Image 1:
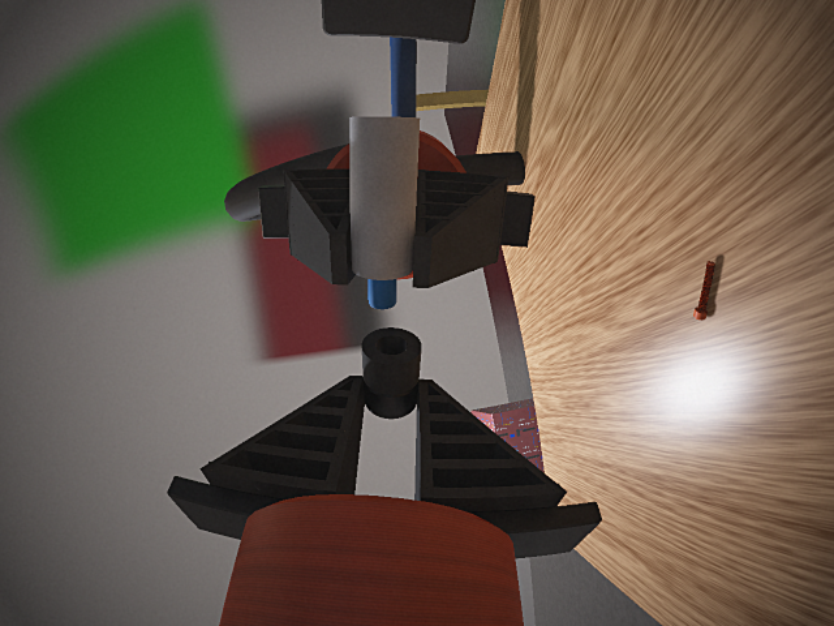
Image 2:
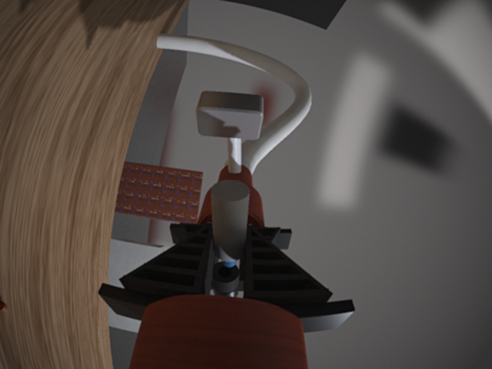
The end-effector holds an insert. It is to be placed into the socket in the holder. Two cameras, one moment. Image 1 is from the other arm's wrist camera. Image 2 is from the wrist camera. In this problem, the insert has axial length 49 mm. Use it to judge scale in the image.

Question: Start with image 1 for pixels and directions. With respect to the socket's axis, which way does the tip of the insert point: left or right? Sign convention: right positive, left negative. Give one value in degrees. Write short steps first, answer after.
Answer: Tip at (382, 302)
30 mm back along its center line: (383, 195)
If it were straight, that would be at (384, 196)
The difference has a component of 1.1 px left
At about 4.12 px/mm, that's 1.1 / 4.12 = 0.3 mm
Its tail end leans asin(0.3 / 30) = 1° that way, so its tip points right
So: 1
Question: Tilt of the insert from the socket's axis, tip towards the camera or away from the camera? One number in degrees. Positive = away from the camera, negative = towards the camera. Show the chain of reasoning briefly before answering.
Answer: Tip at (382, 302)
30 mm back along its center line: (383, 195)
If it were straight, that would be at (384, 196)
The difference has a component of 1.4 px away from the camera
At about 1.02 px/mm, that's 1.4 / 1.02 = 1.4 mm
Its tail end leans asin(1.4 / 30) = 3° that way, so its tip points towards the camera
So: -3
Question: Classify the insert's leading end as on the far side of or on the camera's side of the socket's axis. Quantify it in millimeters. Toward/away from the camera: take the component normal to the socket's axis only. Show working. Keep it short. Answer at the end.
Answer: Image 1: tip at (382, 302), socket at (391, 344)
Image 2: tip at (229, 261), socket at (225, 271)
Let g be the gap along the axis, d the offset away from image 1's camera, and s the offset to the right in image 1
s ≈ -2.7 mm
In image 1 it looks 11.6 mm out along the axis: 0.79 g + 0.62 d + 0.01 s = 11.6
In image 2 it looks 5.5 mm out along the axis: 0.6 g - 0.8 d + 0.02 s = 5.5
Solving: g = 12.7 mm, d = 2.6 mm
So: 2.6 mm to the far side
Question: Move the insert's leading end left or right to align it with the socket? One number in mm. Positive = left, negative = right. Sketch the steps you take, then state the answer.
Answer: Tip at (382, 302), socket at (391, 344)
Gap along the axis ≈ 12.7 mm
Pushed straight in, it lands at (382, 339)
Its miss has a component of 9.2 px left
Scale that way ≈ 3.4 px/mm
Offset = 9.2 / 3.4 = 2.7 mm
So: -2.7
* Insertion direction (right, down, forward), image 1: [-0.05, 0.84, 0.54]
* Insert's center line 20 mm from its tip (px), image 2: (229, 238)
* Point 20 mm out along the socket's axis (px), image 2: (224, 249)
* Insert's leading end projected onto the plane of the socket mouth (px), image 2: (229, 274)
